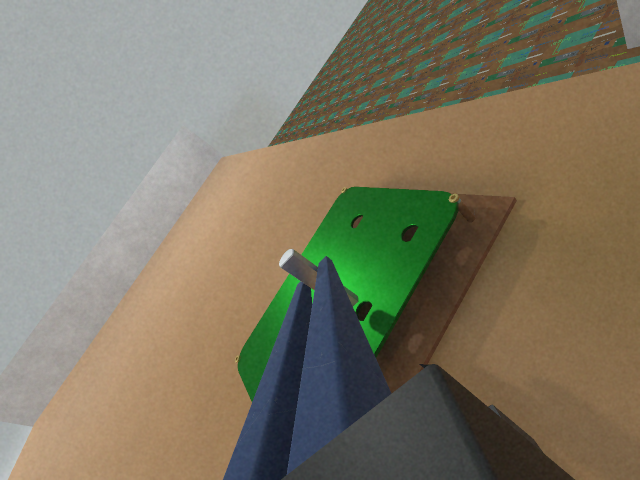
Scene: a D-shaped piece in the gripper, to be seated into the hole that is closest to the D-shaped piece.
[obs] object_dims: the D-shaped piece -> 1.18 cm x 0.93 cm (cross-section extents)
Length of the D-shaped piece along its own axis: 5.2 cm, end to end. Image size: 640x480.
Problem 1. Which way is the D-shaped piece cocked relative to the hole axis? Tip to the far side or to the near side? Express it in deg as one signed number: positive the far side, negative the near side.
-5

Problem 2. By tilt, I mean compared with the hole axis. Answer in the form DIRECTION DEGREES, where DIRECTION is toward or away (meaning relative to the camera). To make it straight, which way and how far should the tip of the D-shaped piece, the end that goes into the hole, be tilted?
away 5

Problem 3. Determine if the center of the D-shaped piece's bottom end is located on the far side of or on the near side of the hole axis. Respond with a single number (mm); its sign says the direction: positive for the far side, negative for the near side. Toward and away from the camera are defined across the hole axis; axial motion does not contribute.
1

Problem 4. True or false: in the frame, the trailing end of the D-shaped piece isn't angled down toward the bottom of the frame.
True

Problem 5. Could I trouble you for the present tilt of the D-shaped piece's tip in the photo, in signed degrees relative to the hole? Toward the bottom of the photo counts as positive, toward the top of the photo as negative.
+2°

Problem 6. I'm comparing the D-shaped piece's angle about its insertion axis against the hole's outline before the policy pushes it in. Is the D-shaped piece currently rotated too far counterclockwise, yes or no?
No.

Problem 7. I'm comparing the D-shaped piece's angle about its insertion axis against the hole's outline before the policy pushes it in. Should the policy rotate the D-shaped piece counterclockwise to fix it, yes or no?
Yes.

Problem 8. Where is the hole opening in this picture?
(363, 310)

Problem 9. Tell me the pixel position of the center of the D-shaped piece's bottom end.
(351, 303)

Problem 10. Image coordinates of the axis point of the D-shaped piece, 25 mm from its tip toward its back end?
(322, 282)

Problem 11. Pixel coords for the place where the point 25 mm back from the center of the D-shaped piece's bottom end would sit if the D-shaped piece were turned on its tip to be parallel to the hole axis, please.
(322, 285)

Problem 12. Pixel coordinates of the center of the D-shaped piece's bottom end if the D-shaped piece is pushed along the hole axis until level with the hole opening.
(362, 310)
